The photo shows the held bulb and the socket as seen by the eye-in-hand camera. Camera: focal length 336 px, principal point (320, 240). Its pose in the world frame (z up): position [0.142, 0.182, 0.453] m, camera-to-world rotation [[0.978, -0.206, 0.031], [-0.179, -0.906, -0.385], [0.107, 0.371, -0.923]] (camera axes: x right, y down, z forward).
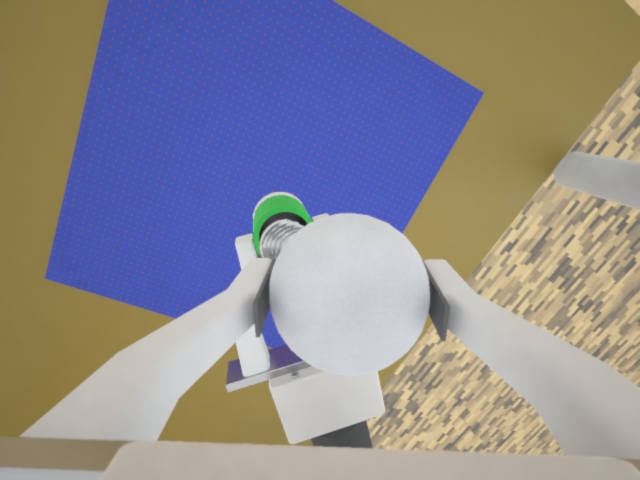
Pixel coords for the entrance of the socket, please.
(285, 237)
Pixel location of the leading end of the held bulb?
(282, 242)
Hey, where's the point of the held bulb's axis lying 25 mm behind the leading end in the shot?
(304, 259)
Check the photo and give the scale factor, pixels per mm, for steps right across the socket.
1.9
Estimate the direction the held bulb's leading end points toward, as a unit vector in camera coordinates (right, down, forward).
[-0.50, -0.30, 0.81]
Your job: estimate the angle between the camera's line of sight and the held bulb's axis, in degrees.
30
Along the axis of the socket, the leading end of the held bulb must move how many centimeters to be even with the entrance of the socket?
0.6 cm
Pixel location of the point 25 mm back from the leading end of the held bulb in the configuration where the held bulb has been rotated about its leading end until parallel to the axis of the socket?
(286, 262)
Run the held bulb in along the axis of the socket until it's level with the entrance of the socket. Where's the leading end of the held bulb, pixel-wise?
(281, 238)
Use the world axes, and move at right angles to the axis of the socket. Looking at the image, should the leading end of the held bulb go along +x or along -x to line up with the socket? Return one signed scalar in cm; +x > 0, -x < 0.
0.2
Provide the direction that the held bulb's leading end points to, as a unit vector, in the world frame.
[-0.40, 0.04, -0.91]
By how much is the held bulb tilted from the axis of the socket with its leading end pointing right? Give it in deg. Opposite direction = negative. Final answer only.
-19
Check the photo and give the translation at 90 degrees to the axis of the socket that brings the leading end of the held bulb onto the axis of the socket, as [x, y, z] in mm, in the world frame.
[2.3, 0.4, -0.2]
